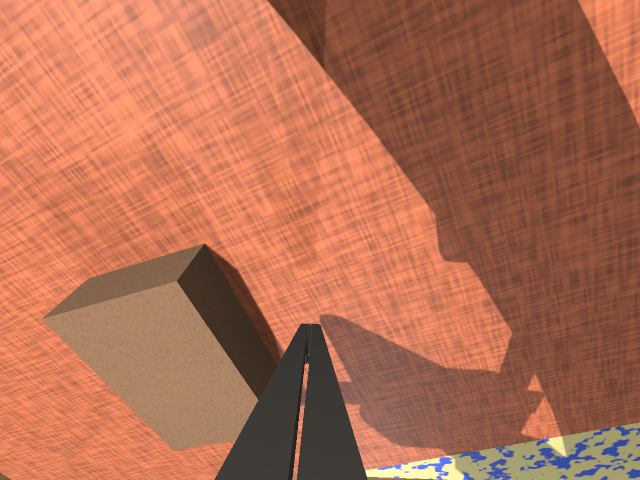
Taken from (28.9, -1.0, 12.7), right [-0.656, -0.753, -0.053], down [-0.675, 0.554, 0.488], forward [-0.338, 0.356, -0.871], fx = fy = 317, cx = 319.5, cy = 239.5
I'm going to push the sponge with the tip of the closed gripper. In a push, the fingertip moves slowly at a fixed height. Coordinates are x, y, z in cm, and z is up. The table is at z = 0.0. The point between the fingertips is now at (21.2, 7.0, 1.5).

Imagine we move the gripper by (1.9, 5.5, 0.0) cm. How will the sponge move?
It slides along with almost no turn.

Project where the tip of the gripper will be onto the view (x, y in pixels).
(206, 354)

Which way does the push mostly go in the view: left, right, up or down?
left

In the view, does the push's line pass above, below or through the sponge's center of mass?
Through it

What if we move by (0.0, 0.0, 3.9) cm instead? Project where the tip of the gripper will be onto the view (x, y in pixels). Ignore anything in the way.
(302, 403)
